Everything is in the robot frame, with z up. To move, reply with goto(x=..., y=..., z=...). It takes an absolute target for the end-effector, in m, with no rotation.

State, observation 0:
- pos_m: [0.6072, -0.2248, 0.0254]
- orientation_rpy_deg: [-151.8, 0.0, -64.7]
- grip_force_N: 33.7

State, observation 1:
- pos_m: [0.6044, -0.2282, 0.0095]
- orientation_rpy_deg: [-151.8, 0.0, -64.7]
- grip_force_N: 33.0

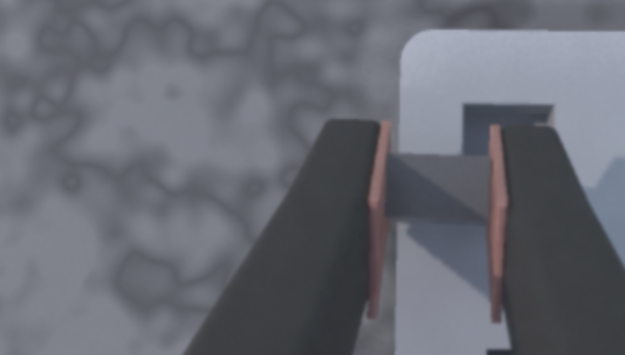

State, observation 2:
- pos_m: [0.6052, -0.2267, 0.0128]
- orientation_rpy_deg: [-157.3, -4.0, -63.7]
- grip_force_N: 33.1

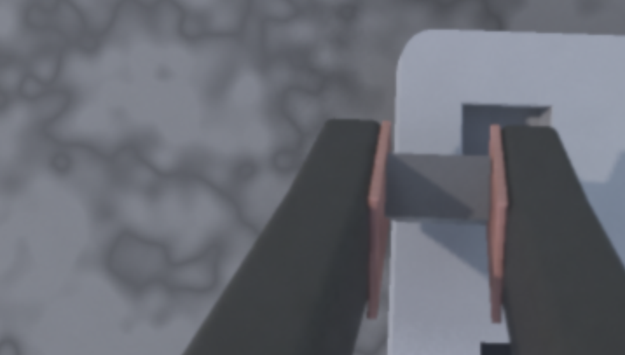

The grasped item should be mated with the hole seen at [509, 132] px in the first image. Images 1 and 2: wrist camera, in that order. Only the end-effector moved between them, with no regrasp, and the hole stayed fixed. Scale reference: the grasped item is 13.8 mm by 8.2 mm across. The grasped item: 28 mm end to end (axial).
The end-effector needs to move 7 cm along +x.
goto(x=0.6752, y=-0.2267, z=0.0128)

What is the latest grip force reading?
33.1 N
